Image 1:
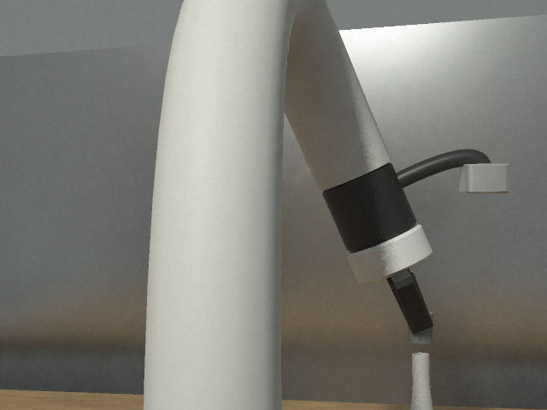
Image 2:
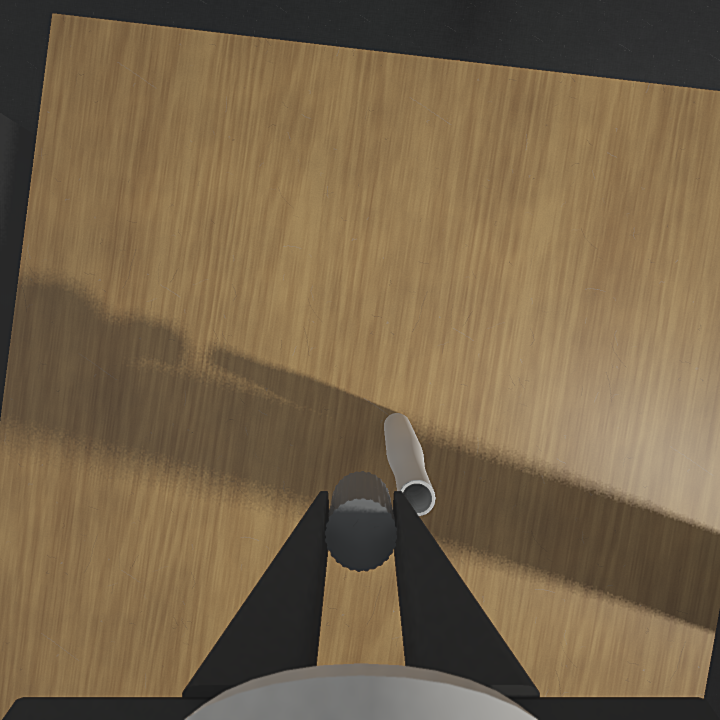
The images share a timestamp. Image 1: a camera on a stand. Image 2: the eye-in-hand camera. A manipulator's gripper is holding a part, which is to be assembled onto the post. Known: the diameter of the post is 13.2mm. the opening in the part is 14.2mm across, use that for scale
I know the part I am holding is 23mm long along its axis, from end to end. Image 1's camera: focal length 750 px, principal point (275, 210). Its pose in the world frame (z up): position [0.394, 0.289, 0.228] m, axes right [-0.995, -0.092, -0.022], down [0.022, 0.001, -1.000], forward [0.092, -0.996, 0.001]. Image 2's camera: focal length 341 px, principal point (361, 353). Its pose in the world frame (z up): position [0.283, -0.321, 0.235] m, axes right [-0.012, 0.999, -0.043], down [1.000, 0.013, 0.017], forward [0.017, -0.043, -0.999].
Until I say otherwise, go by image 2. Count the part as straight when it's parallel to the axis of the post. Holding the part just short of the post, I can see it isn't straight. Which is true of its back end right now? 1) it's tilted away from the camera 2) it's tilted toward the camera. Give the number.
2
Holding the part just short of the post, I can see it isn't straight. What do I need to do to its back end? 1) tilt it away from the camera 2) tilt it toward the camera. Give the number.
1
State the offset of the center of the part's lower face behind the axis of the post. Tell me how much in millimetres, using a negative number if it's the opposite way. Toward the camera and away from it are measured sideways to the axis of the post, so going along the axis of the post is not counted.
-3.7
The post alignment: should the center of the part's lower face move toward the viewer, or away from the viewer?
Away
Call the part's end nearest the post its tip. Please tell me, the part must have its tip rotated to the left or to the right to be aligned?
To the right.
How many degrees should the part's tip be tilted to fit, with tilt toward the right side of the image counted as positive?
3°
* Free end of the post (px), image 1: (420, 354)
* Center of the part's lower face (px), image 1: (420, 341)
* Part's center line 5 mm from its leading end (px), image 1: (420, 335)
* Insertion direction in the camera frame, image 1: [0.02, 1.00, 0.00]
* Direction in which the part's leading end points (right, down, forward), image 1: [-0.01, 1.00, 0.05]
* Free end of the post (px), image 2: (416, 498)
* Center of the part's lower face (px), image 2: (361, 500)
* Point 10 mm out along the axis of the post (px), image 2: (420, 511)
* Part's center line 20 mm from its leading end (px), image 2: (361, 529)
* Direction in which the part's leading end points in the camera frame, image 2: [0.00, 0.02, 1.00]
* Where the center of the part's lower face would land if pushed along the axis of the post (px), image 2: (361, 492)
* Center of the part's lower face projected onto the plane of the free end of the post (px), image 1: (420, 349)
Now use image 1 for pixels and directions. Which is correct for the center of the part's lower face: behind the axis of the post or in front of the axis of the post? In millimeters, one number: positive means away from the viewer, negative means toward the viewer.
+19.9
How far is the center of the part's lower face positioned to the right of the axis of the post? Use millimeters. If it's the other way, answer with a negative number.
-0.2
